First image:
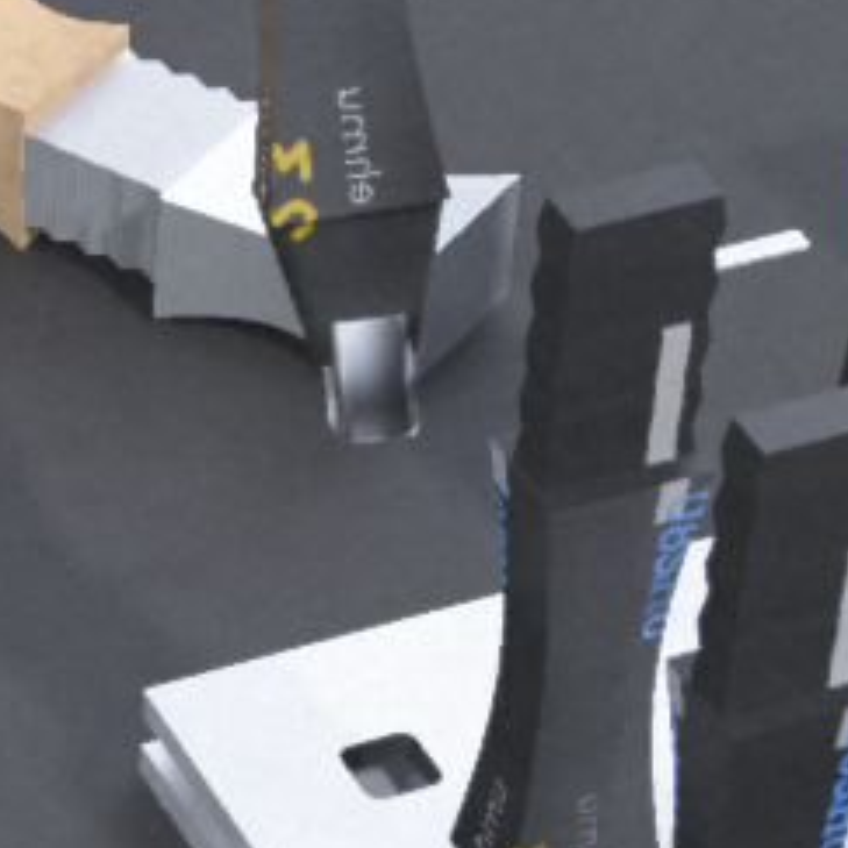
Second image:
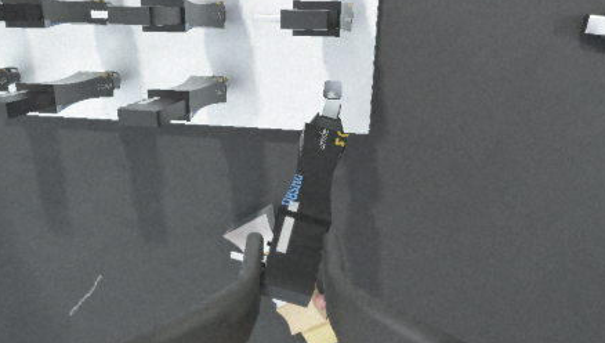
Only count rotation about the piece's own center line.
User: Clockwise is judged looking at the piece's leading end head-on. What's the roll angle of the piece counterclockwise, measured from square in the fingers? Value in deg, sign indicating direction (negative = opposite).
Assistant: 12.2
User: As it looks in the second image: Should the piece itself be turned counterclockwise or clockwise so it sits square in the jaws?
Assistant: Counterclockwise
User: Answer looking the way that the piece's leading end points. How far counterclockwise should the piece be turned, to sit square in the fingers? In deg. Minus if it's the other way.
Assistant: 12.2
